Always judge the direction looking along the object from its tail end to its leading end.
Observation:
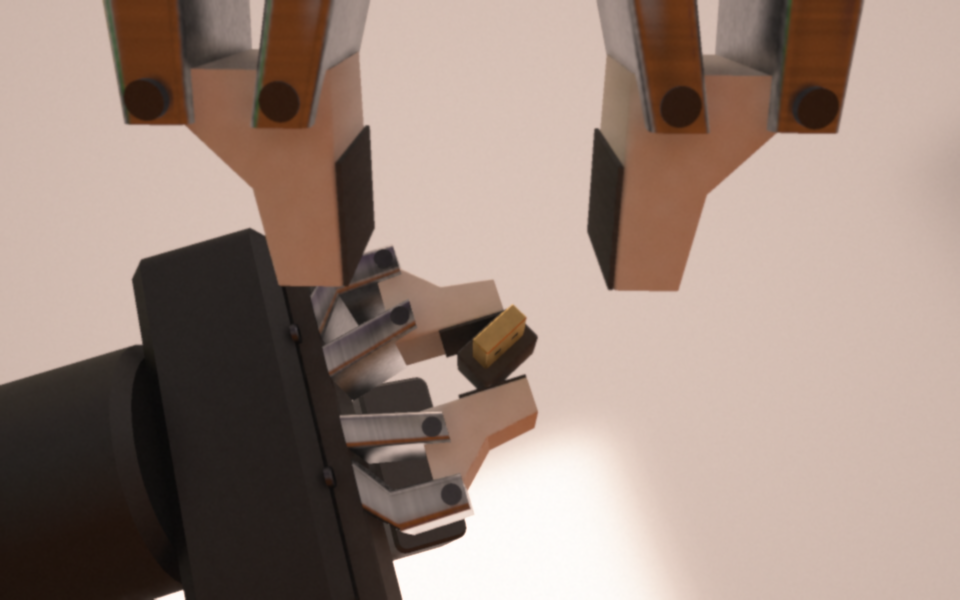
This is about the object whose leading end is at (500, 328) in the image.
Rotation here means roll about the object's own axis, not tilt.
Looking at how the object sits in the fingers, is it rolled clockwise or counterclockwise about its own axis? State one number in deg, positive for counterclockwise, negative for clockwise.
-27
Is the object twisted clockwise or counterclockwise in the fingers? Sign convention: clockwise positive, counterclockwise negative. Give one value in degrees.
27
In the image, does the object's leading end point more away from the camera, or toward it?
Toward
